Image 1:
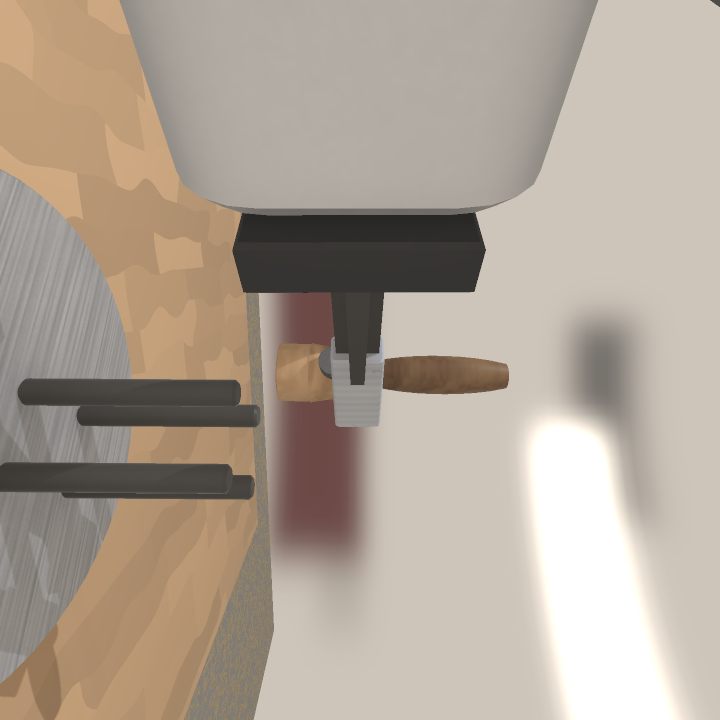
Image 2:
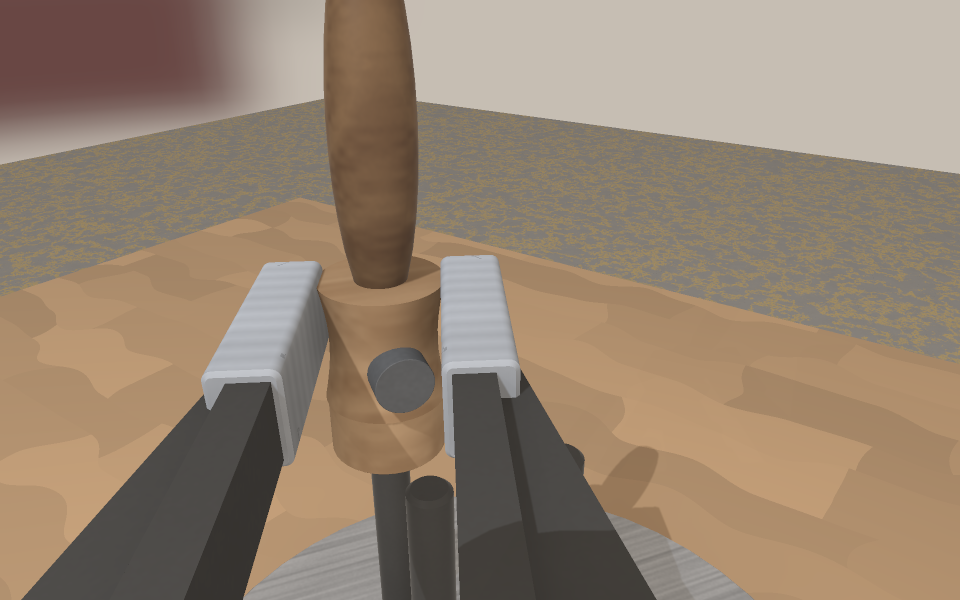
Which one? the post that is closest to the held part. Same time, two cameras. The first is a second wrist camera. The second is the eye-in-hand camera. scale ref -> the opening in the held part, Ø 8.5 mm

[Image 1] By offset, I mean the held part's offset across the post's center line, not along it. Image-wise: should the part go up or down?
Down
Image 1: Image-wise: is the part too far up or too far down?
Too far up
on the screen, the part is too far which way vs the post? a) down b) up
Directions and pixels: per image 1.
b
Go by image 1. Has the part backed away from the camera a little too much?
Yes
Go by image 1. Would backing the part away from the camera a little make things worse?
Yes
